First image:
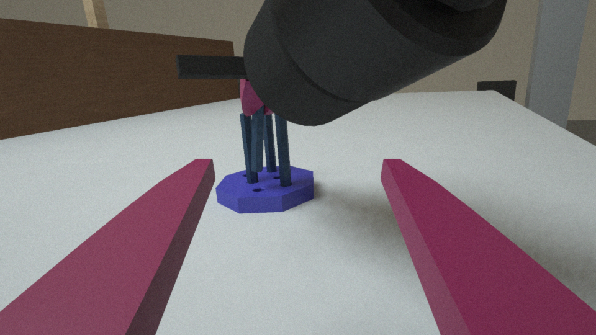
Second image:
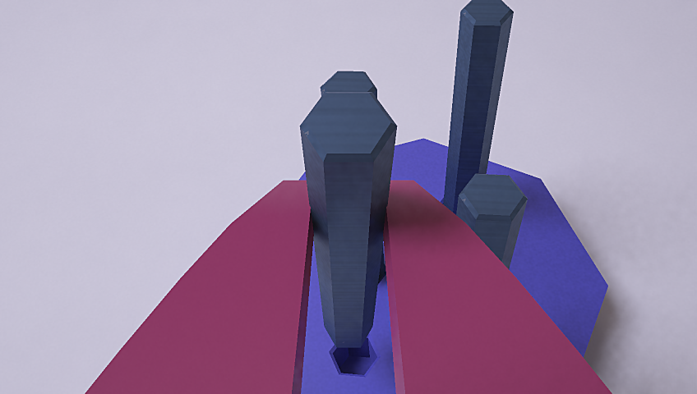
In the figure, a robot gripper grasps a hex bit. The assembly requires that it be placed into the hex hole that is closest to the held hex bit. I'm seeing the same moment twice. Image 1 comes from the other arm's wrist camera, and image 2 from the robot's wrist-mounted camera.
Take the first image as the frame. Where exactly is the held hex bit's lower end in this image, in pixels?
(256, 170)
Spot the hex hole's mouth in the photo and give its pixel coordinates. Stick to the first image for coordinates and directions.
(258, 189)
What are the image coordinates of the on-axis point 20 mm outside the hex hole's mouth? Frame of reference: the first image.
(256, 165)
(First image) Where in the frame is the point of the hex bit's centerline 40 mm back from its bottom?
(258, 120)
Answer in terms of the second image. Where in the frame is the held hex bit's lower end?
(348, 327)
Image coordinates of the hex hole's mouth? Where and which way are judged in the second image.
(354, 354)
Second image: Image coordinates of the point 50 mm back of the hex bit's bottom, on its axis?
(348, 213)
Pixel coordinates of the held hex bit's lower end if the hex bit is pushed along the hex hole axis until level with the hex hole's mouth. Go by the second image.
(353, 360)
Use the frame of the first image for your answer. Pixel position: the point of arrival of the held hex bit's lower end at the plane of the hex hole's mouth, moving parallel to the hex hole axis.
(259, 190)
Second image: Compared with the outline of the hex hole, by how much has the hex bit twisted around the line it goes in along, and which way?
Anticlockwise, 6°.
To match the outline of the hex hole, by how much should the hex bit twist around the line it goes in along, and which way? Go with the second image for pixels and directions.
Clockwise, 6°.
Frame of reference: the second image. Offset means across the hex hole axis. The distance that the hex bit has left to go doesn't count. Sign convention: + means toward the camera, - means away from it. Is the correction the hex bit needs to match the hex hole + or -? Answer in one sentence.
The correction is -.
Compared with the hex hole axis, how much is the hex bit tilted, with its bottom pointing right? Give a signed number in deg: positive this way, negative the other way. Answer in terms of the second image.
-2
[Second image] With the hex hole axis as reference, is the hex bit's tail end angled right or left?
Right
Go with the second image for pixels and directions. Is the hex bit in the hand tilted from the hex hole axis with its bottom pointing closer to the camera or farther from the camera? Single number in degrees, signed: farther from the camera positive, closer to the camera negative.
10
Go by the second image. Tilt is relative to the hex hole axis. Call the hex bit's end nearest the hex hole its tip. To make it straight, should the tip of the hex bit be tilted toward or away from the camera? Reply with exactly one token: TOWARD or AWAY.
TOWARD
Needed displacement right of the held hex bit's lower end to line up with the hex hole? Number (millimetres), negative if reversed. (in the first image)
0
